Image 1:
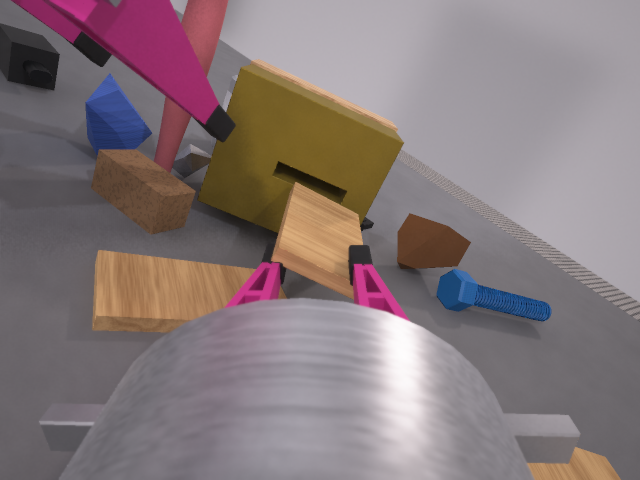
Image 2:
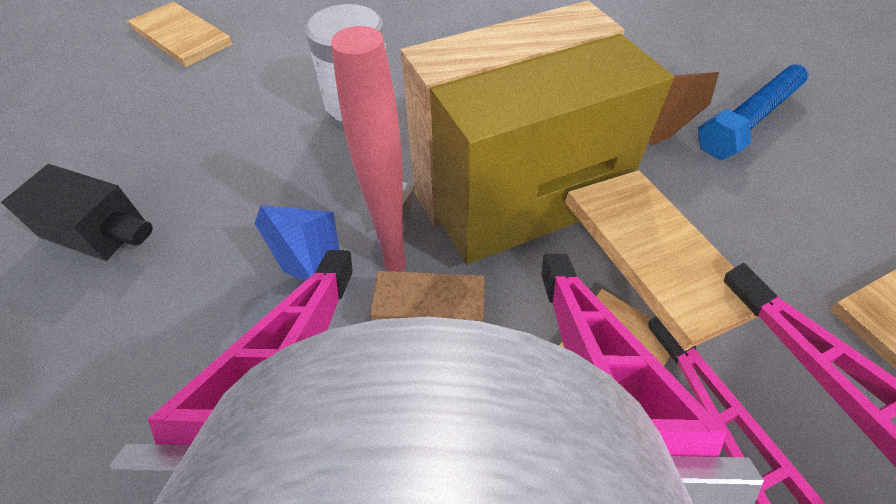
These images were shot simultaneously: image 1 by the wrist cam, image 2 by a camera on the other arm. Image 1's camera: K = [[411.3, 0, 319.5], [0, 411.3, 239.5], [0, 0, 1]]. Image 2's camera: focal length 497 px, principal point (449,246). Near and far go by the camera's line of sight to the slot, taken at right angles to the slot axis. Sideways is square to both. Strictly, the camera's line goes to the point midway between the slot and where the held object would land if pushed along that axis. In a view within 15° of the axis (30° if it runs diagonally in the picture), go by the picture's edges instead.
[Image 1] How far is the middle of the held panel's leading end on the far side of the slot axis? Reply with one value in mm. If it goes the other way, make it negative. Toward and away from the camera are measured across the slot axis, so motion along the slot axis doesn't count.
9.2

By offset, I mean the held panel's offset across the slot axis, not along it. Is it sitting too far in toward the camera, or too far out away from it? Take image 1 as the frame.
Too far out away from it
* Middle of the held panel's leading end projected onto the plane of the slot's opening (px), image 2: (596,178)

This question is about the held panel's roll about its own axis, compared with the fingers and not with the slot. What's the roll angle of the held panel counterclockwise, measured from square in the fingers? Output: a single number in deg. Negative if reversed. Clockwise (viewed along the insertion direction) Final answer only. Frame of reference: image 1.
-28
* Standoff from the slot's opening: 5.1 mm
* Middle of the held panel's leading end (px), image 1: (324,203)
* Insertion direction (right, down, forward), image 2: [-0.42, -0.72, 0.55]
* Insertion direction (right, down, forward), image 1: [0.02, -0.43, 0.90]
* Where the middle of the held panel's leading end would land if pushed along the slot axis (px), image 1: (324,200)
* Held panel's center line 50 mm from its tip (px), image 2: (671,263)

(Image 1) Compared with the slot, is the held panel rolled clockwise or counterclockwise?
Clockwise

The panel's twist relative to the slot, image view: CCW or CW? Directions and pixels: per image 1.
CW
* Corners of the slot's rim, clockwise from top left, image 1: (278,161), (347,191), (340,204), (272,175)
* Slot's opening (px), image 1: (310,183)
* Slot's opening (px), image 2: (577,177)

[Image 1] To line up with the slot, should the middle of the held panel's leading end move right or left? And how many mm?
Left, 9.3 mm
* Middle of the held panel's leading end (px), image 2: (602,185)
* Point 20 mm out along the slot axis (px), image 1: (308,194)
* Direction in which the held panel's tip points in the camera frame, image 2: [-0.42, -0.72, 0.55]
